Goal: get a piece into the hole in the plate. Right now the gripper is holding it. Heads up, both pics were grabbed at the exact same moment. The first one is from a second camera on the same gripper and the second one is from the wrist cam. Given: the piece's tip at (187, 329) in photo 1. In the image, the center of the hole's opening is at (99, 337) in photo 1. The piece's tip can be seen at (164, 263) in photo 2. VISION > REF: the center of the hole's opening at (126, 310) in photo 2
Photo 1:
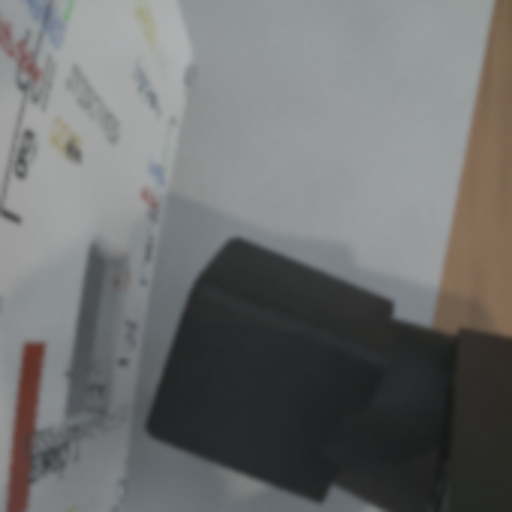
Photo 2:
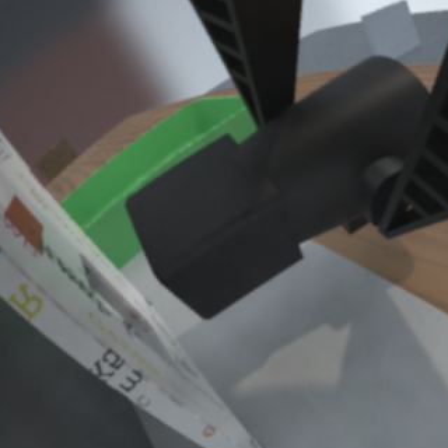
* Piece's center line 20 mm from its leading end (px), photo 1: (313, 380)
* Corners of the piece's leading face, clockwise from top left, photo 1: (231, 234), (183, 366), (141, 435), (192, 281)
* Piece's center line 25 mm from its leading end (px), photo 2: (257, 201)
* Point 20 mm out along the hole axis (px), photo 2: (192, 248)
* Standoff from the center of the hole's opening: 13.2 mm
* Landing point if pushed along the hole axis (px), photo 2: (121, 303)
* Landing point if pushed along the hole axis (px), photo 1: (101, 316)
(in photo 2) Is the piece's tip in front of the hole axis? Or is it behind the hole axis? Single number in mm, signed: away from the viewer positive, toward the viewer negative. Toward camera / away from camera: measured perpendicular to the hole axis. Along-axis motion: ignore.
2.5
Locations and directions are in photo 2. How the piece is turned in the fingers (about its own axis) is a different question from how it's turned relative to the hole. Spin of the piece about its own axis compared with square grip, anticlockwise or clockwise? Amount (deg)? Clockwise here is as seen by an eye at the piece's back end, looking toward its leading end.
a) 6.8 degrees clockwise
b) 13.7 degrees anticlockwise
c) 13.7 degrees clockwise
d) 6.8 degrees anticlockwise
c
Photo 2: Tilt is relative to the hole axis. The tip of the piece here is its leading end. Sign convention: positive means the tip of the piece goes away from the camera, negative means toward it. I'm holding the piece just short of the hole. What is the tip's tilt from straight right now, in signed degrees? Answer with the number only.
11.6
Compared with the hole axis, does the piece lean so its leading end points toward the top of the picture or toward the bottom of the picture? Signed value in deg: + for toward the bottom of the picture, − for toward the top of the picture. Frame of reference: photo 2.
-7.2
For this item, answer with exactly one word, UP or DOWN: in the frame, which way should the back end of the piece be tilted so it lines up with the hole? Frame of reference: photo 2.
UP
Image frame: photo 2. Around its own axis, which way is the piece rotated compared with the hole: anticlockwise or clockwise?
Anticlockwise
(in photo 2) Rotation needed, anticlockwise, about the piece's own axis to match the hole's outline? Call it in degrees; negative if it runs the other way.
-23.8
